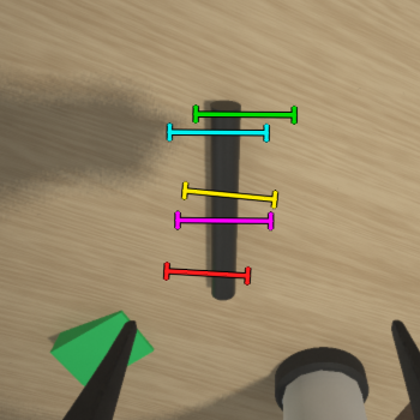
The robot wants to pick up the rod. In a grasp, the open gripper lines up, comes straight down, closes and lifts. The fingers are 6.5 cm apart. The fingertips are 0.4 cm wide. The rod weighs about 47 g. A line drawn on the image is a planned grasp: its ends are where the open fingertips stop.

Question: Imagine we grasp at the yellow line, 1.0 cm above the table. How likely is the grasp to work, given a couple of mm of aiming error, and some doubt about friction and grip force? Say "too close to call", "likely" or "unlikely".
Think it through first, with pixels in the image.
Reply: Open fingertips: (184, 190) and (274, 199)
Way in: clear.
The fingers overlap it by 1.0 cm from their tips.
Width at the pads: 1.9 cm
Once gripped, the pads press on it head-on.
Weight: about 47 g
Center of mass: (224, 209), 1.3 cm horizontally from the middle of where it's gripped
The pads can hold that.
Answer: likely
